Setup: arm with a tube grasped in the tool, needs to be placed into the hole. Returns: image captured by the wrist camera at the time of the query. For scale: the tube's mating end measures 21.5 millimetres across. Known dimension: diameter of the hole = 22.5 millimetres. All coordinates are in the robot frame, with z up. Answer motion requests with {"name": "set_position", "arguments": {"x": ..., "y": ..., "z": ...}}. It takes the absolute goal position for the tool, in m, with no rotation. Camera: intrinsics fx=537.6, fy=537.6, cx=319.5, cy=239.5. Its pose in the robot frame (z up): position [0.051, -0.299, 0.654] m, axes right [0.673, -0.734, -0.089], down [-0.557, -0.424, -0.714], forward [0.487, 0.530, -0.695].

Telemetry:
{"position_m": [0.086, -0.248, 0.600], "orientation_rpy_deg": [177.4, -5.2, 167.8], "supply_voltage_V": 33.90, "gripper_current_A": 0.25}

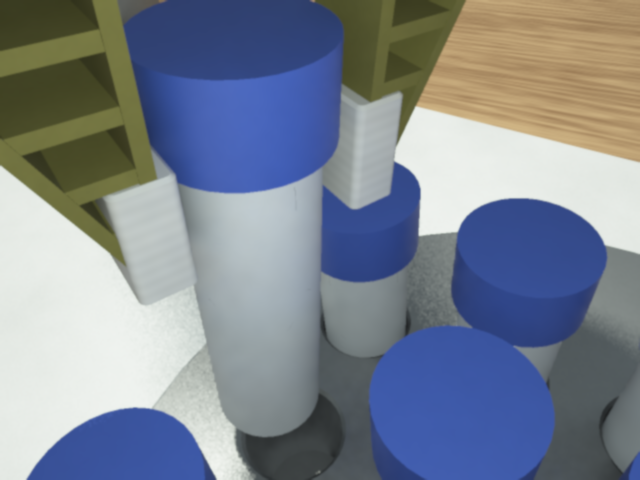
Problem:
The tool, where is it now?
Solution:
[0.086, -0.248, 0.600]
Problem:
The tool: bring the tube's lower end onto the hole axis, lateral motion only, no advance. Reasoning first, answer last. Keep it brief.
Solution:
Now at [0.086, -0.248, 0.600]
Move by [0.000, -0.005, 0.000]
x: 0.086 + 0.000 = 0.086
y: -0.248 - 0.005 = -0.253
z: 0.600 + 0.000 = 0.600
So: {"name": "set_position", "arguments": {"x": 0.086, "y": -0.253, "z": 0.600}}
